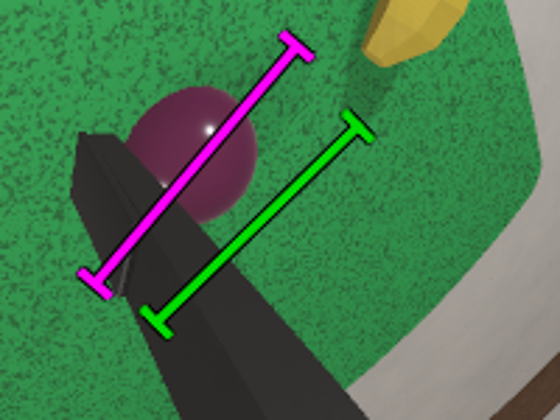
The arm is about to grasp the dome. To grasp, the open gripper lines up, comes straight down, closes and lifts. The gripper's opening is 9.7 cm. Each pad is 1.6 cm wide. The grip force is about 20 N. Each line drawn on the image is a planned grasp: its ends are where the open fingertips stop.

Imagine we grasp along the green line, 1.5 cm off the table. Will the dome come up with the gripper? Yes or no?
No
